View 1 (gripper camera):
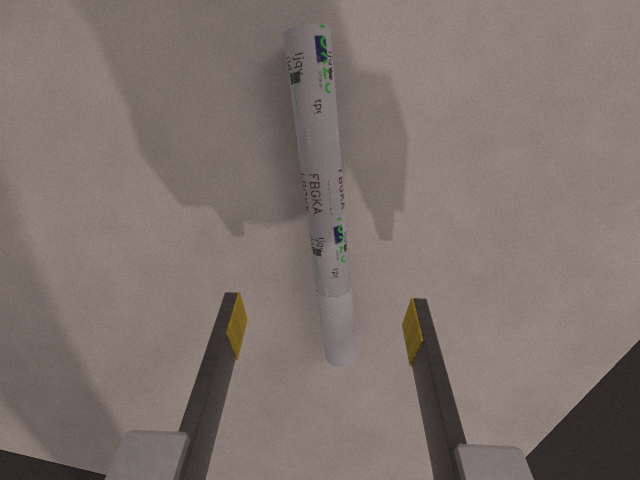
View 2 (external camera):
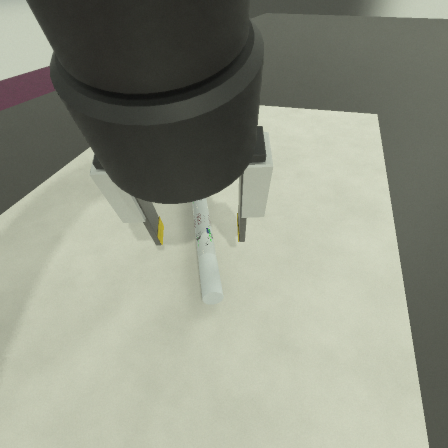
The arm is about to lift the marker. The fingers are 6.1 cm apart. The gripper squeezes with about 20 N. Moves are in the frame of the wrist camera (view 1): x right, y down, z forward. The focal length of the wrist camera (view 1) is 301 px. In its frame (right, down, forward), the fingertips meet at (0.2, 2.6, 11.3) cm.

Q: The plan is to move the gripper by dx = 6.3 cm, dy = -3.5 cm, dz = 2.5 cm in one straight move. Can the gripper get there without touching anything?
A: No.
